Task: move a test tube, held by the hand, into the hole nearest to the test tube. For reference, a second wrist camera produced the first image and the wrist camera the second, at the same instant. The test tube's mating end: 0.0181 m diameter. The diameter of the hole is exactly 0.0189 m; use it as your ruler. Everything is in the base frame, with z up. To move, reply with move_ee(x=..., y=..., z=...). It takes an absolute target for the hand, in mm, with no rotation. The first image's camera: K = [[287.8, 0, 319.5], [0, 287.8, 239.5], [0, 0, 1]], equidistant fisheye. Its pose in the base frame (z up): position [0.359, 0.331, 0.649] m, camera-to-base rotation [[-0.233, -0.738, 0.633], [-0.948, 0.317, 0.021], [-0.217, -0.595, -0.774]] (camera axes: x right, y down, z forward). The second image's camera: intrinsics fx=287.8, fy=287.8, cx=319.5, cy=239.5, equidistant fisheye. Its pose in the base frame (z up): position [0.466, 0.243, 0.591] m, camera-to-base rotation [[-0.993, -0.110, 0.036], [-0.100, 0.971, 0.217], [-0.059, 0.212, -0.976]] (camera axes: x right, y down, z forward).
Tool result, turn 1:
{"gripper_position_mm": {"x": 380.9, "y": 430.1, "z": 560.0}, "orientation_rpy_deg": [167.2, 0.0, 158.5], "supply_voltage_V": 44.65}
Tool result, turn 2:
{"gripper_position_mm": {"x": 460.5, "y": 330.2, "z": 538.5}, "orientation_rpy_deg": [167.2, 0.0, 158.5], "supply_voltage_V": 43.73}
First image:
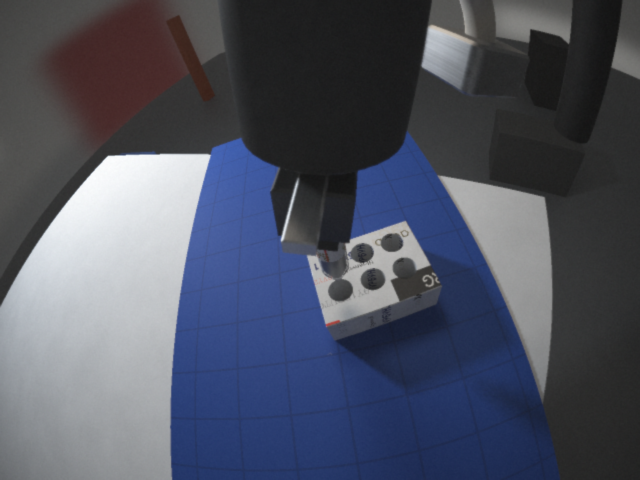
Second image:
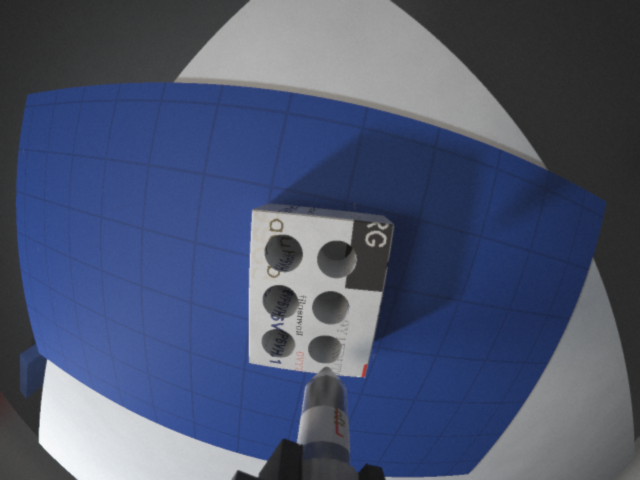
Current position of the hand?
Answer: {"x": 460.5, "y": 330.2, "z": 538.5}
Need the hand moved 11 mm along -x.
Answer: move_ee(x=449.5, y=330.2, z=538.5)
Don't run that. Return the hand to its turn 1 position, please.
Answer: move_ee(x=380.9, y=430.1, z=560.0)
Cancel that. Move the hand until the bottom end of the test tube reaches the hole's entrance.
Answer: move_ee(x=461.9, y=331.3, z=519.0)
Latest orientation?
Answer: [167.2, 0.0, 158.5]
